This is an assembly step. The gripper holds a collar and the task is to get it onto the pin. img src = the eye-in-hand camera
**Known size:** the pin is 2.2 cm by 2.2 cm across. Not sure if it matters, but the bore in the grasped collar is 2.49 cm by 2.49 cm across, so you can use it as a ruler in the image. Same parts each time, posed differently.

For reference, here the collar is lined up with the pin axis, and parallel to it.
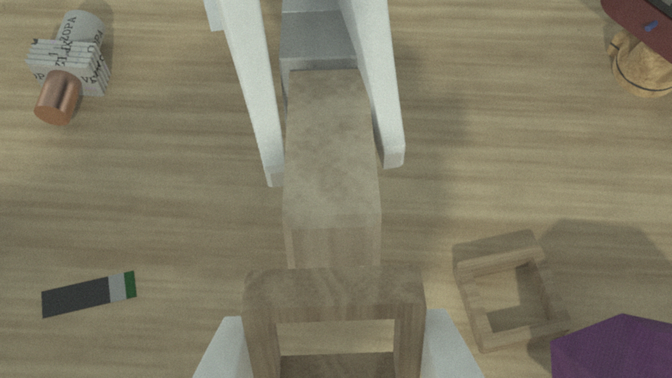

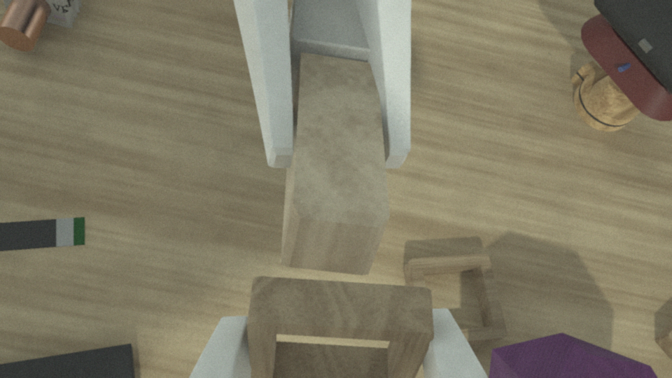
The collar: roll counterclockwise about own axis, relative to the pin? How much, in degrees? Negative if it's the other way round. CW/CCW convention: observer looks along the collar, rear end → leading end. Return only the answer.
6
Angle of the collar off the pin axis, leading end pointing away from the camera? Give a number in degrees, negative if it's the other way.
-8
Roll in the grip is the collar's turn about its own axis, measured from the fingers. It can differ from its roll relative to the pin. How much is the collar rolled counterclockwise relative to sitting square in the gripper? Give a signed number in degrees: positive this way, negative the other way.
-6
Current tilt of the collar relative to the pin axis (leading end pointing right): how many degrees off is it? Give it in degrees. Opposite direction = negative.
2
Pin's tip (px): [333, 248]
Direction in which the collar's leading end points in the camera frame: [0.03, -0.80, 0.60]
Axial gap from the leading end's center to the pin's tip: 21 mm

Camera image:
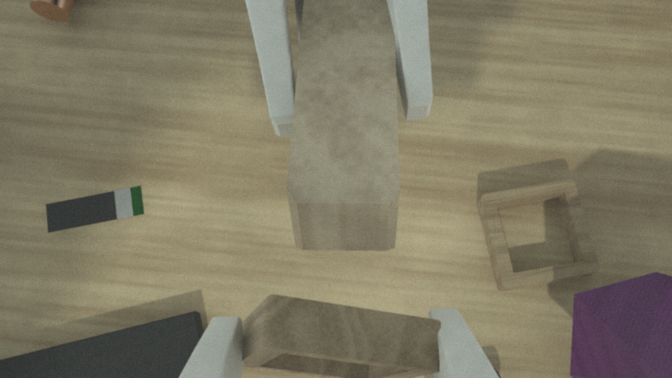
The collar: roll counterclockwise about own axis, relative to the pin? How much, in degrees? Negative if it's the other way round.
-19
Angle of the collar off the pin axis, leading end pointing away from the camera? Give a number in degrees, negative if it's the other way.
-14
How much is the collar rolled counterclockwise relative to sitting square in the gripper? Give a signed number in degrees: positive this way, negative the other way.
-17
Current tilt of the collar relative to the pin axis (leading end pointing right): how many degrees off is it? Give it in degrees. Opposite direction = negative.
3
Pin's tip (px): [343, 228]
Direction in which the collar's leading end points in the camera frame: [0.09, -0.92, 0.37]
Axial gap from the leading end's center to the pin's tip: 15 mm

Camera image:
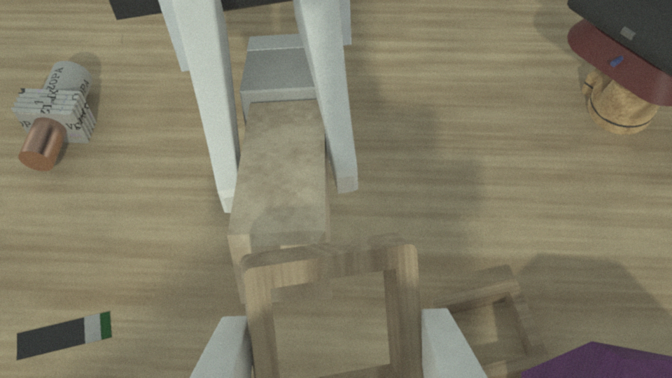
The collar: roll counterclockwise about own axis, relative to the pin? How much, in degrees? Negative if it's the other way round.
-1
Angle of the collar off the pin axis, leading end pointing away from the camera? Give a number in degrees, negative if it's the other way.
26
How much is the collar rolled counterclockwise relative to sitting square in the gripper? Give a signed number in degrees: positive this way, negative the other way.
3
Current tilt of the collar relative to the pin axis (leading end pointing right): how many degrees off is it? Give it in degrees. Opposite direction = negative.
-11
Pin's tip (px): [280, 274]
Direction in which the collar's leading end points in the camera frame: [-0.22, -0.19, 0.96]
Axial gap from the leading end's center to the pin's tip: 15 mm

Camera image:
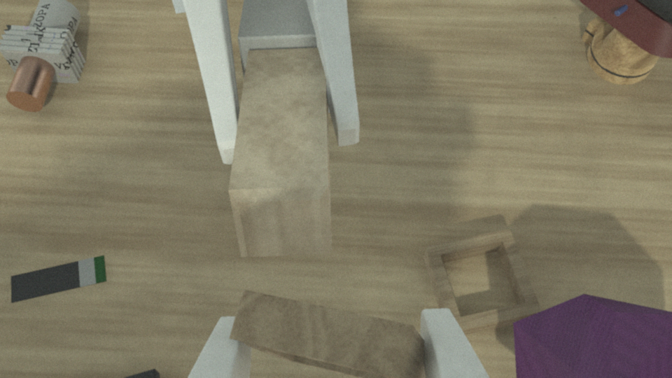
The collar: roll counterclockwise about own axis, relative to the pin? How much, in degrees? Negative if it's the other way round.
8
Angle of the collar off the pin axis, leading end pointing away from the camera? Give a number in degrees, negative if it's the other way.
-30
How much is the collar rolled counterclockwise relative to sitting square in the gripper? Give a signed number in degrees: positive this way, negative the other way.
13
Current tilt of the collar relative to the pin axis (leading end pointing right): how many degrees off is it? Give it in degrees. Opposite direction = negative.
14
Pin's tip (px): [282, 229]
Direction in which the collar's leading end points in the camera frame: [0.23, -0.92, 0.30]
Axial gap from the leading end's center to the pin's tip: 23 mm
